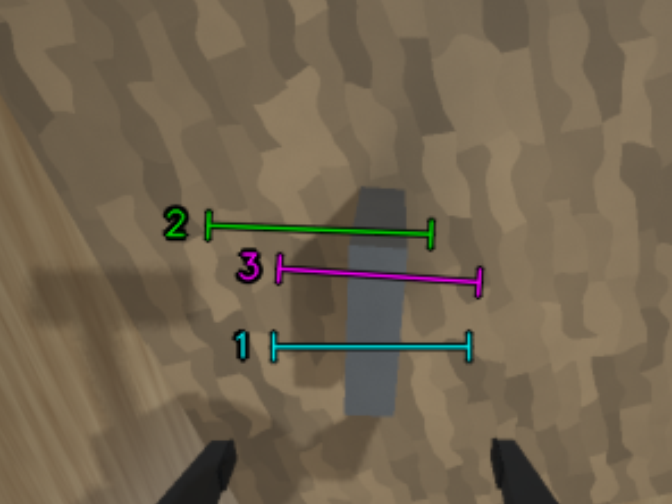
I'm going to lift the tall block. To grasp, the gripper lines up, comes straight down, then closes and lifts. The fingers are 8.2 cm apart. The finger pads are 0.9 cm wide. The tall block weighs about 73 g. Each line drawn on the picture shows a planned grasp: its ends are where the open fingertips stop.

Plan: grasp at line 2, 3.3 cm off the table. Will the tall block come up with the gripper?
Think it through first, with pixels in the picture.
Open fingertips: (208, 225) and (431, 234)
Way in: clear.
The fingers overlap it by 3.3 cm from their tips.
Width at the pads: 2.1 cm
Once gripped, the pads press on it about 10° from head-on.
Weight: about 73 g
Center of mass: (376, 294), 2.6 cm horizontally from the middle of where it's gripped
The pads can hold that.
Answer: Yes
